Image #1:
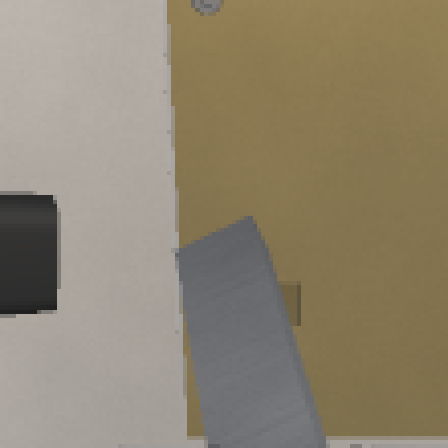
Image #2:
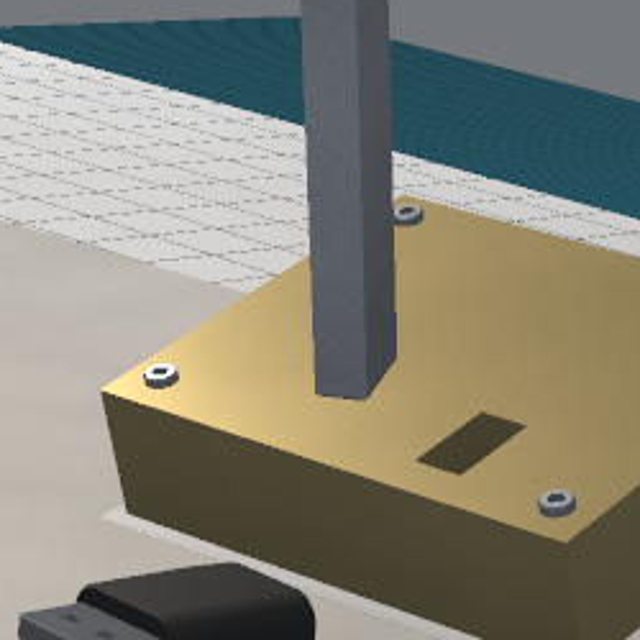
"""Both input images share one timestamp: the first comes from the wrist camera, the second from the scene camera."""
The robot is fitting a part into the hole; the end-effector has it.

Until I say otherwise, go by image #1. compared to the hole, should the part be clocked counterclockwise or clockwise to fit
clockwise
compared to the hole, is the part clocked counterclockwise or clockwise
counterclockwise
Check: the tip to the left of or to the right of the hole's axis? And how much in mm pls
6.1 mm left
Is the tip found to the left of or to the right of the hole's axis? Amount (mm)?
6.1 mm left
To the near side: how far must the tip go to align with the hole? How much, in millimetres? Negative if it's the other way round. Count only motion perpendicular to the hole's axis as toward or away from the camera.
-11.8
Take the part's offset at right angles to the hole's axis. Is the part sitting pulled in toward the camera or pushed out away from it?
Pulled in toward the camera, 11.8 mm.
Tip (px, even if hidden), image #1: (222, 250)
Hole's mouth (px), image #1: (259, 304)
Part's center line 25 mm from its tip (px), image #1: (240, 330)
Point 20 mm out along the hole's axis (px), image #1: (256, 363)
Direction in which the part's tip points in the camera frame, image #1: [-0.14, -0.59, 0.80]
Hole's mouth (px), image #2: (471, 443)
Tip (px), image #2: (356, 379)
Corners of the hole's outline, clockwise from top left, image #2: (414, 461), (481, 411), (527, 425), (460, 475)
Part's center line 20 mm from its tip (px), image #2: (351, 224)
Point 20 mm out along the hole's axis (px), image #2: (449, 297)
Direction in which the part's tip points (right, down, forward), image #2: [-0.03, 0.89, 0.46]
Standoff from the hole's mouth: 8.2 mm
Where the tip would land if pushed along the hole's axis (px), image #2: (366, 438)
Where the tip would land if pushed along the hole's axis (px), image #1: (224, 229)
